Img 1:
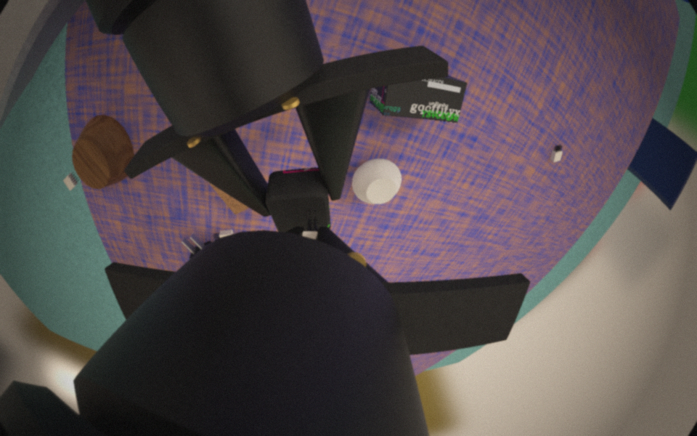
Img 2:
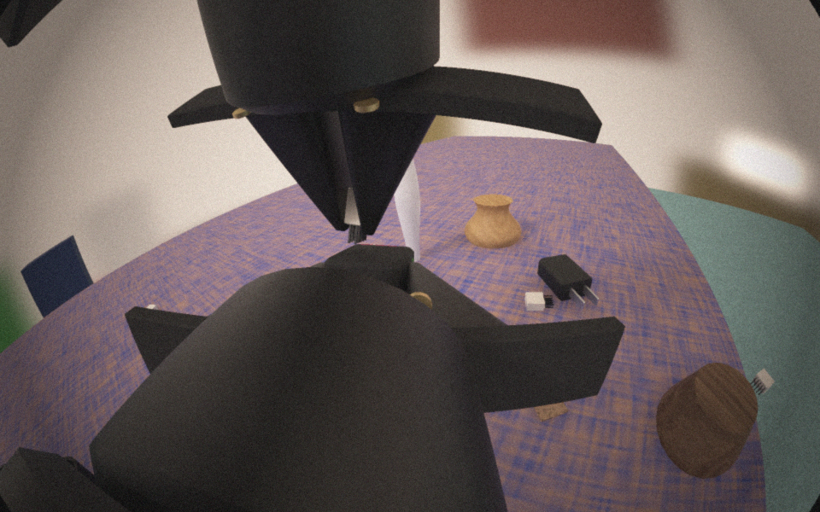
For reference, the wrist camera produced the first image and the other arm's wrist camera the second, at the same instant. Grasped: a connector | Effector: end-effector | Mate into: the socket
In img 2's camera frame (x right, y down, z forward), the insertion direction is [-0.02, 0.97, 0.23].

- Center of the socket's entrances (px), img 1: (313, 217)
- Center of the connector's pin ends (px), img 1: (313, 224)
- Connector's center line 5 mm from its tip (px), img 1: (312, 234)
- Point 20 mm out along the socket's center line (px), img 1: (314, 256)
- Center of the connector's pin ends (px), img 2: (357, 241)
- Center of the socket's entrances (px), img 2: (357, 251)
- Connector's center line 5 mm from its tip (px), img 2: (358, 228)
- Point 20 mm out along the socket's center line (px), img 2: (357, 199)
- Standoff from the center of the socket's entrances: 3.9 mm
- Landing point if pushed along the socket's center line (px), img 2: (357, 251)
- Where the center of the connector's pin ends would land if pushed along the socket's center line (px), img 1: (313, 217)
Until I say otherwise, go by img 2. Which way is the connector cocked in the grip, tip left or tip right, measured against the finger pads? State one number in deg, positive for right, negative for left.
0.0
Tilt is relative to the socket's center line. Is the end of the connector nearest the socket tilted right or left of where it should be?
left
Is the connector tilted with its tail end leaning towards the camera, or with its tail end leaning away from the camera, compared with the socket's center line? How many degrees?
0.0 deg
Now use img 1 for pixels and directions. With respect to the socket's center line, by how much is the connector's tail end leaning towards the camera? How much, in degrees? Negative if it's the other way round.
-2.9
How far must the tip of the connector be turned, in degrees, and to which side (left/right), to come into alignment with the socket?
5.5 degrees, left
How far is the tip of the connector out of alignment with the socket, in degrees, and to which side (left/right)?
5.5 degrees, right
